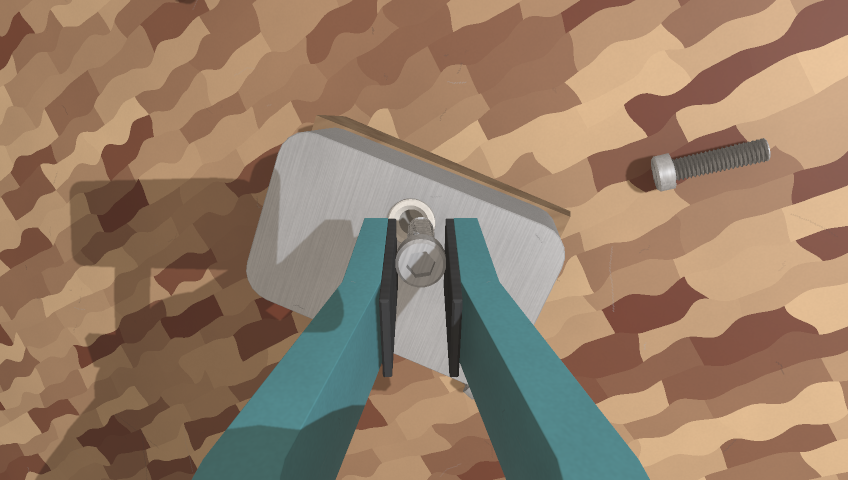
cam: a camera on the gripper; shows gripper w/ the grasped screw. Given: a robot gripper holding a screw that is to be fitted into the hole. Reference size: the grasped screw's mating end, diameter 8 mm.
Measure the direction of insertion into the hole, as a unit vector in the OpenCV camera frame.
[0.16, -0.25, 0.95]
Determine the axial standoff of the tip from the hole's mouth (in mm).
4.2
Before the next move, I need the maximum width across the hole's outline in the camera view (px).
26
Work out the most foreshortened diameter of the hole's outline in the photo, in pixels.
25
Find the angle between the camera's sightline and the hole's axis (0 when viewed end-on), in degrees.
16
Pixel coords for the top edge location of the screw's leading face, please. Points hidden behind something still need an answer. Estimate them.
(420, 216)
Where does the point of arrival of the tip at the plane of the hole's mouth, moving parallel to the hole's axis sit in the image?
(422, 225)
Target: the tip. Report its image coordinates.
(420, 228)
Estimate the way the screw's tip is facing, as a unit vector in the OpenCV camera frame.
[0.00, -0.27, 0.96]
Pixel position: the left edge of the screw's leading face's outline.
(408, 229)
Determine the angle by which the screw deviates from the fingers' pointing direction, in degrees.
15
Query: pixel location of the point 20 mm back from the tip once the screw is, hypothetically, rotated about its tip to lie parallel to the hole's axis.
(409, 246)
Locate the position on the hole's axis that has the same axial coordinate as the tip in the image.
(408, 226)
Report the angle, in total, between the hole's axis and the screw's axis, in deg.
9
